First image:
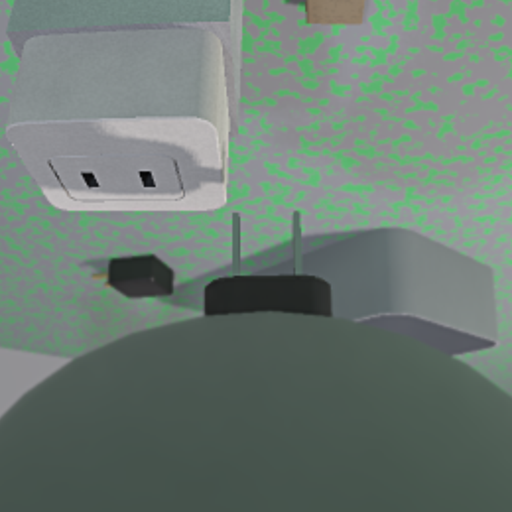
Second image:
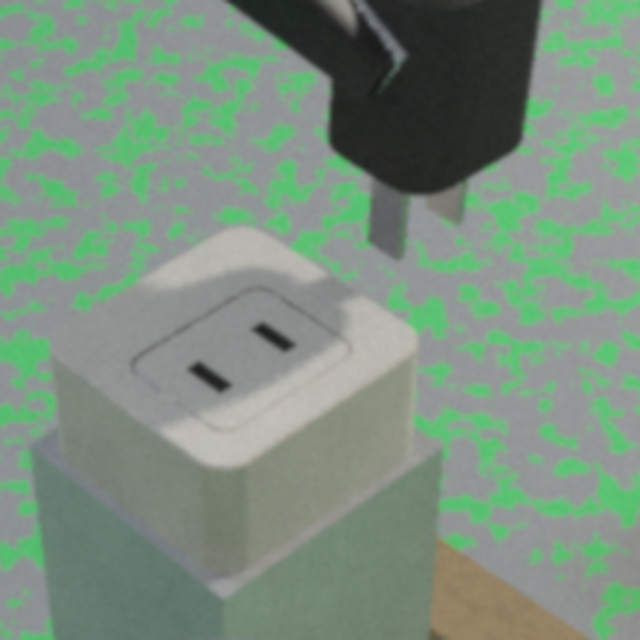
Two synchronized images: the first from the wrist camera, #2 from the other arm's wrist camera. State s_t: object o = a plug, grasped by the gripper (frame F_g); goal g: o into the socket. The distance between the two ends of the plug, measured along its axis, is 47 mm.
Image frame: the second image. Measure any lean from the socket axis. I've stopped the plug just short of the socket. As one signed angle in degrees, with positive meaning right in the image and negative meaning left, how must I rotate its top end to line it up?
-2°
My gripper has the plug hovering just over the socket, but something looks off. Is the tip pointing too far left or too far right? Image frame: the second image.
Too far left.
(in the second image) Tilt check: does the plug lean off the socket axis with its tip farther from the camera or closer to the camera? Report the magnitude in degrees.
0 deg
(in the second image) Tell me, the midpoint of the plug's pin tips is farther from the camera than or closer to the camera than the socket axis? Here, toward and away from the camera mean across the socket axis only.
Farther
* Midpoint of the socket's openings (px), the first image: (118,179)
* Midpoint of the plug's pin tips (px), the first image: (266,216)
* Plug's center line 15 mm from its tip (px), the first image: (267,283)
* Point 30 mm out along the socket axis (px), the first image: (105,313)
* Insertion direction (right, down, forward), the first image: [0.02, -0.95, 0.32]
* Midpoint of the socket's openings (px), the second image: (242,356)
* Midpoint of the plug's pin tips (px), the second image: (415,234)
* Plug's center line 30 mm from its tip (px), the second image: (433,59)
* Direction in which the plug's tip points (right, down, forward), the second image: [0.00, 0.69, 0.72]
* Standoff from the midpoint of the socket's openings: 7.1 mm
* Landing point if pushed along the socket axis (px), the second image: (412,271)
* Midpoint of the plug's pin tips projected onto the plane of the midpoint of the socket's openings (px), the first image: (266,186)
